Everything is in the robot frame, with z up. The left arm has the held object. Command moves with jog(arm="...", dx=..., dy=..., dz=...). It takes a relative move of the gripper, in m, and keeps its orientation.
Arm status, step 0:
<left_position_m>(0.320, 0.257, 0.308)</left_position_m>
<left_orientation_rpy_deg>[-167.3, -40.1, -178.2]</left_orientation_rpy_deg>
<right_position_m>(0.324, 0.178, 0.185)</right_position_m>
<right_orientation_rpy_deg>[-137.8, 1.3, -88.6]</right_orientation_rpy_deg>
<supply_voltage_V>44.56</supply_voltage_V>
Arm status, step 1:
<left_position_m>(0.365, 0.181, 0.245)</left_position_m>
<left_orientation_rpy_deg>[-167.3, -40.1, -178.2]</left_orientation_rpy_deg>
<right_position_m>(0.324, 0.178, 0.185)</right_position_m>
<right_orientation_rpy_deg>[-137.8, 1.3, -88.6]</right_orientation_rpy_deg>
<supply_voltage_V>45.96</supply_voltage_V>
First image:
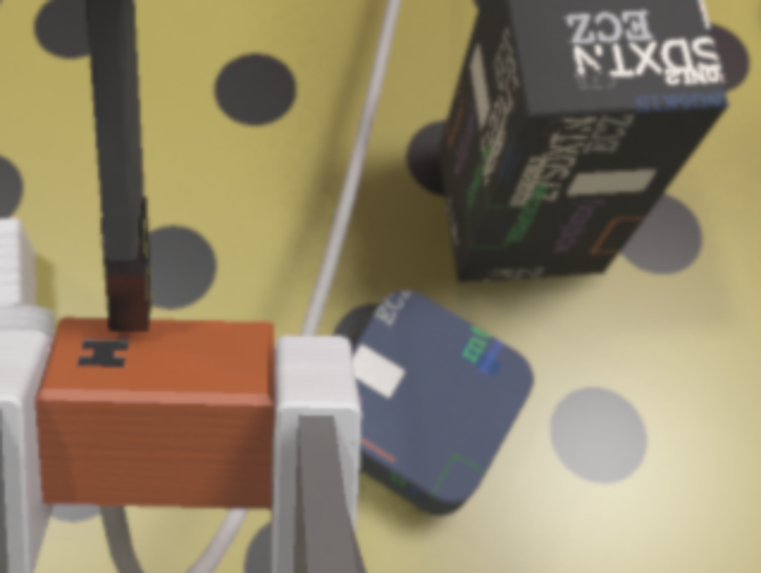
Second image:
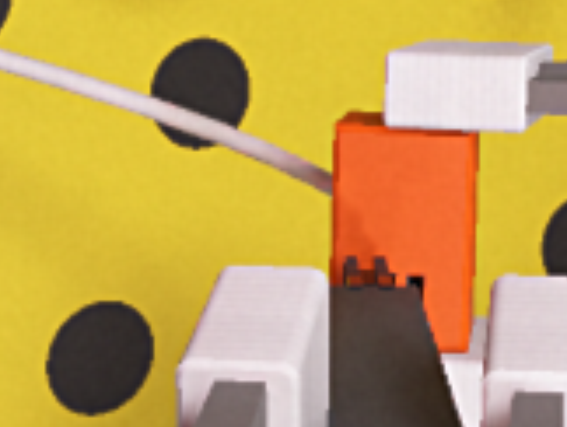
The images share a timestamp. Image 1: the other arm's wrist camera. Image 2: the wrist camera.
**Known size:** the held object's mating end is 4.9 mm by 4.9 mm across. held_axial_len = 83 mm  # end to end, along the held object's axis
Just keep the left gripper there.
jog(arm="left", dx=0.000, dy=0.000, dz=0.000)
